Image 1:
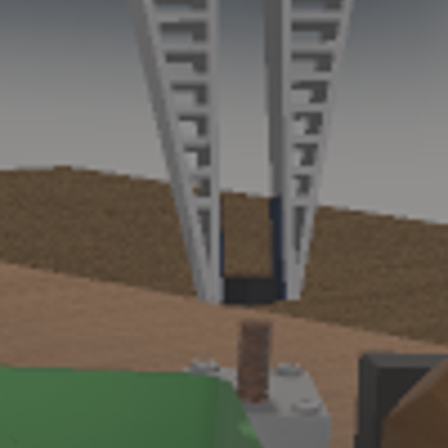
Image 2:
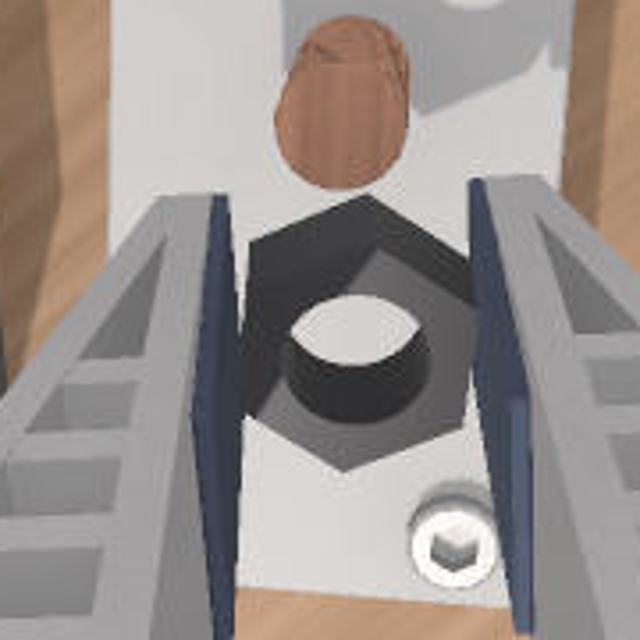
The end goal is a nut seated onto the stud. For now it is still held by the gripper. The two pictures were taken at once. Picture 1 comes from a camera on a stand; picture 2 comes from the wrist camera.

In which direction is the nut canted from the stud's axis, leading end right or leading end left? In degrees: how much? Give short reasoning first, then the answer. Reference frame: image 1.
Leading end at (247, 305)
10 mm back along its center line: (246, 262)
If it were straight, that would be at (250, 263)
The difference has a component of 3.7 px left
At about 4.28 px/mm, that's 3.7 / 4.28 = 0.9 mm
Its rear end leans asin(0.9 / 10) = 5° that way, so its leading end points right
So: right, 5°

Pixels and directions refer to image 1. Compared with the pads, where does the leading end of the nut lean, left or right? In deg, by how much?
Hard to tell from this view: somewhere between 29° left and 7° right. I'd look again from closer, or from another side.

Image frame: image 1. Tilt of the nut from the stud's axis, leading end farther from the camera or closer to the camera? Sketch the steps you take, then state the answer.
If it were straight, the nut would be seen about 81° from end-on
It's seen about 91° from end-on
Its rear end leans 91 - 81 = 10° farther from the camera, so its leading end points closer to the camera
So: closer

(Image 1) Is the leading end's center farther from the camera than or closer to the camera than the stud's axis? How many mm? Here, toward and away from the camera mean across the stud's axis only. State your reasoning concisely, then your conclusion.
Image 1: leading end at (247, 305), stud at (256, 321)
Image 2: leading end at (353, 303), stud at (340, 128)
Let g be the gap along the axis, d the offset away from image 1's camera, and s the offset to the right in image 1
s ≈ -2.1 mm
In image 1 it looks 3.6 mm out along the axis: 0.99 g + 0.16 d = 3.6
In image 2 it looks 10.0 mm out along the axis: 0.22 g + 0.97 d + 0.07 s = 10.0
Solving: g = 2.0 mm, d = 10.0 mm
So: farther, 10.0 mm

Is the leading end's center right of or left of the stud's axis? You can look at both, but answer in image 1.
left

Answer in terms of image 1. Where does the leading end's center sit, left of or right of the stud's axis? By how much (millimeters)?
left, 2.1 mm
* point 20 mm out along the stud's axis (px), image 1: (261, 235)
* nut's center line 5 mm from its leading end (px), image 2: (355, 345)
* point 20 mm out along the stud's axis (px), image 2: (321, 218)
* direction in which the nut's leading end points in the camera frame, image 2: [0.06, -0.43, 0.90]
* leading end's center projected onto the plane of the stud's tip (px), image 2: (354, 293)
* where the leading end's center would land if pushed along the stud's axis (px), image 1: (247, 314)

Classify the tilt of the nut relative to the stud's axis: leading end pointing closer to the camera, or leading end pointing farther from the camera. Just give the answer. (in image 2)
closer

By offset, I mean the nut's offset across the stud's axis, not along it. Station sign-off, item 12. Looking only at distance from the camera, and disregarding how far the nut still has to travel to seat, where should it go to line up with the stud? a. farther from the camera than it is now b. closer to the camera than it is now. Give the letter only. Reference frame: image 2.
b

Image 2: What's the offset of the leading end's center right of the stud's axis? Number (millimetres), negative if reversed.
2.4

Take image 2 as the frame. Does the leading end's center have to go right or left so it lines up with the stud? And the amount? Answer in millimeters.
left, 2.4 mm
